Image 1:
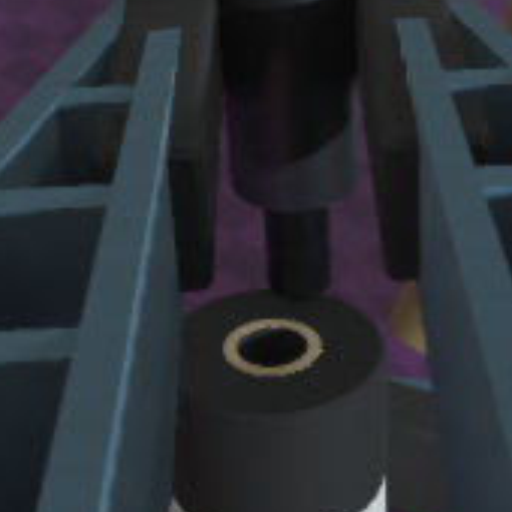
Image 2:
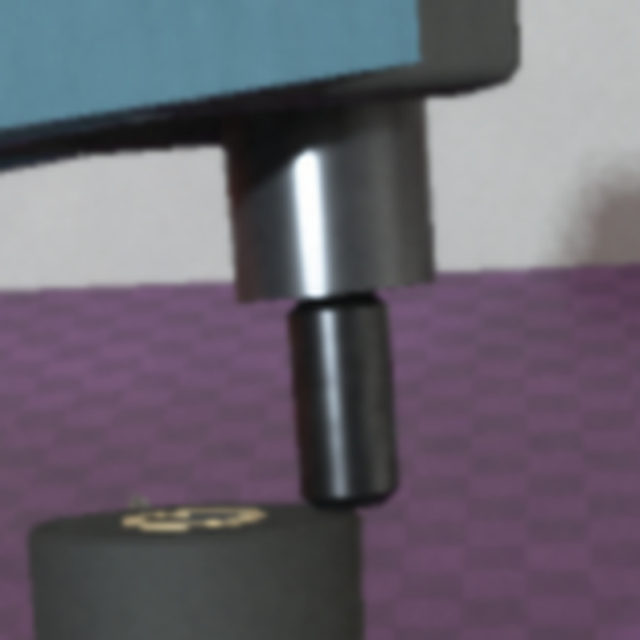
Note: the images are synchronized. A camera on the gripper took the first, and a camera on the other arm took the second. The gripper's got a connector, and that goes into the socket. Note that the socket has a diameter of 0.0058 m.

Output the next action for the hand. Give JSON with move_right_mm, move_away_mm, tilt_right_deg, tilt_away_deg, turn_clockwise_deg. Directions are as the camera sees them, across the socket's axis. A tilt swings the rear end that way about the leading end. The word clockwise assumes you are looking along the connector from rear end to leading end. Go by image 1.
{"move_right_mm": -2.5, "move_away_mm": -8.3, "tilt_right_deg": 1, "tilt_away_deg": 3, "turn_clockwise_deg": 0}
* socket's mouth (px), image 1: (272, 346)
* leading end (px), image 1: (300, 288)
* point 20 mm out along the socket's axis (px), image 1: (263, 122)
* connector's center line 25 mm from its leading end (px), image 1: (287, 21)
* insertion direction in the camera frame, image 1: [0.01, 0.90, 0.43]
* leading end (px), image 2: (351, 506)
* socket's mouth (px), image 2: (193, 518)
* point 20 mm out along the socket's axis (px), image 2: (174, 118)
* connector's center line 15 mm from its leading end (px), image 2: (330, 212)
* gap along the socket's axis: 0.2 mm
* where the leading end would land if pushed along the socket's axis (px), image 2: (351, 510)
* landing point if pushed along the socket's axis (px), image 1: (300, 290)
